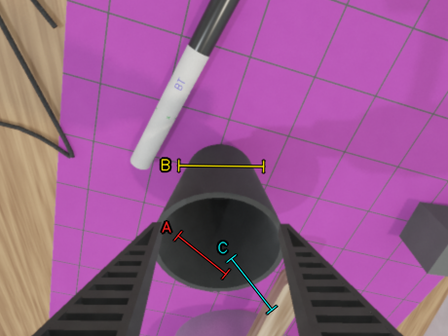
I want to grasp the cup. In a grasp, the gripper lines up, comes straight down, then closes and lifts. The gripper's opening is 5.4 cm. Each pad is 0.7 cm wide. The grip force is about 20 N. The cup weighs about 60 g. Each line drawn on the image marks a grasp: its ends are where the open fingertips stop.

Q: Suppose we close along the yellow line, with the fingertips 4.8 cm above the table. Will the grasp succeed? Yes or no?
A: No
